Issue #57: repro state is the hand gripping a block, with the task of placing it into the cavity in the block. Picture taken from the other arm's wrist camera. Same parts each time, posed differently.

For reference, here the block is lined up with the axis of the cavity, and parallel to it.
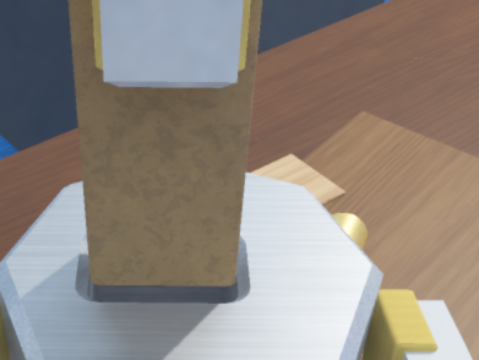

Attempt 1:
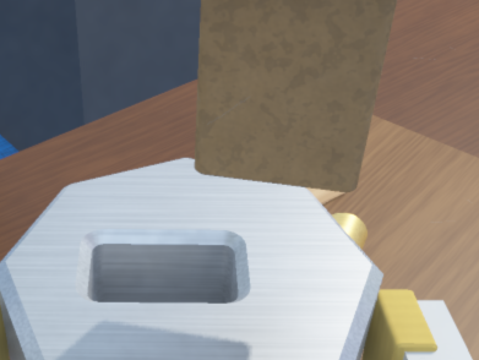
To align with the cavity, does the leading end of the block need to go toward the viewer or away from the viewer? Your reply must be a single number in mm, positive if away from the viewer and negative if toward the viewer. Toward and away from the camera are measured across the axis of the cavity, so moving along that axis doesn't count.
-2
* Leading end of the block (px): (277, 159)

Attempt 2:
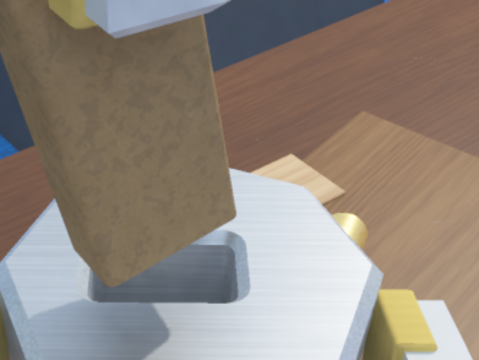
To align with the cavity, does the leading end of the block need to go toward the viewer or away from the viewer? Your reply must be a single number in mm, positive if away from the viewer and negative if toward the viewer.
4
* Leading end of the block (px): (155, 232)

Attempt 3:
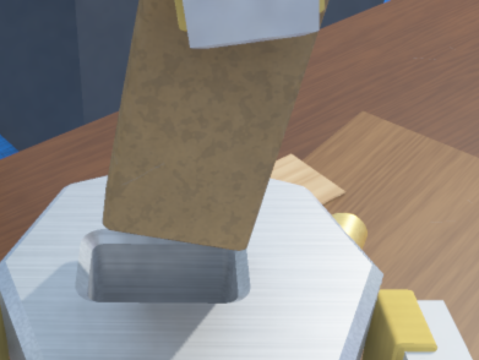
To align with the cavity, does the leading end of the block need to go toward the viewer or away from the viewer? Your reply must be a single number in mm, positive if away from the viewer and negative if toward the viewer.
-3
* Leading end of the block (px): (174, 218)
